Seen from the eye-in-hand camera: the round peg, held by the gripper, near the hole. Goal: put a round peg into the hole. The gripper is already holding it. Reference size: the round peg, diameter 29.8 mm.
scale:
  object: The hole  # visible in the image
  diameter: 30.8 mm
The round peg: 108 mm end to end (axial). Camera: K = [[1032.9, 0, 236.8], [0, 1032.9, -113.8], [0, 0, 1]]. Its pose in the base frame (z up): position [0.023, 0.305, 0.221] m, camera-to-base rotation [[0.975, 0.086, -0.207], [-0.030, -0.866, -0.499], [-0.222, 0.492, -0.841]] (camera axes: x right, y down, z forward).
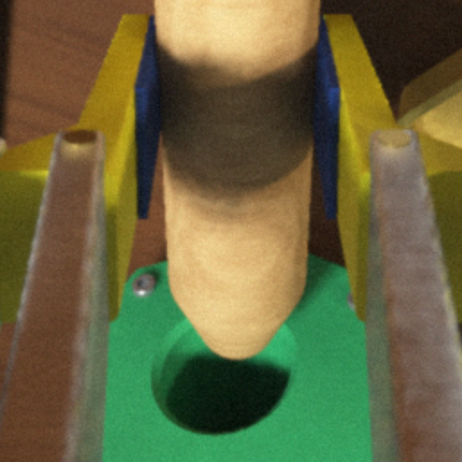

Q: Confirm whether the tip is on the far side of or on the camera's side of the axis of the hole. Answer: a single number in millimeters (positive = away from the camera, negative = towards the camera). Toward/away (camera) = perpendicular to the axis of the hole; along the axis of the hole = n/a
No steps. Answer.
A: 0
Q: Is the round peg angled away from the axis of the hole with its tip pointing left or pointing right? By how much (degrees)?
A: 10 deg left
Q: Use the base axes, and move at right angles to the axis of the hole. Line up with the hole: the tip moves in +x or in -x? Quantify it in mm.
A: 5 mm -x
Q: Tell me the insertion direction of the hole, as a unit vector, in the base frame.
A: [0.16, -0.99, 0.00]
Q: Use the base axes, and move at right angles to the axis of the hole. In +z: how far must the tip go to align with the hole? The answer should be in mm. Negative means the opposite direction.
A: 2
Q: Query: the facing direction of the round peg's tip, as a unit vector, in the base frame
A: [-0.03, -1.00, 0.00]
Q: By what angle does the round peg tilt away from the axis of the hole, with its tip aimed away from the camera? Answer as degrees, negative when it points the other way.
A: 5
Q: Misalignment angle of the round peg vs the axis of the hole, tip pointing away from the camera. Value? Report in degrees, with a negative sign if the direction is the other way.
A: 5
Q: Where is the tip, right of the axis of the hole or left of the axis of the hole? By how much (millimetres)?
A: 5 mm right
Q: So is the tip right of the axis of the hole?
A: Yes
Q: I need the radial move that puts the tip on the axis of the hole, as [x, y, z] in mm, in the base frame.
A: [-4.6, -0.7, 2.4]
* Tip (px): [237, 325]
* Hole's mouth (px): [224, 364]
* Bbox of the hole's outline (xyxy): [158, 308, 290, 427]
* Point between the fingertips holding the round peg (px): [237, 71]
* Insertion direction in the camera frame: [0.18, 0.87, 0.46]
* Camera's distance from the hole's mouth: 26.1 cm
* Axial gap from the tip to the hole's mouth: 11 mm
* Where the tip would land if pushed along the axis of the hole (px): [245, 357]
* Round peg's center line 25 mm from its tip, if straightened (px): [216, 246]
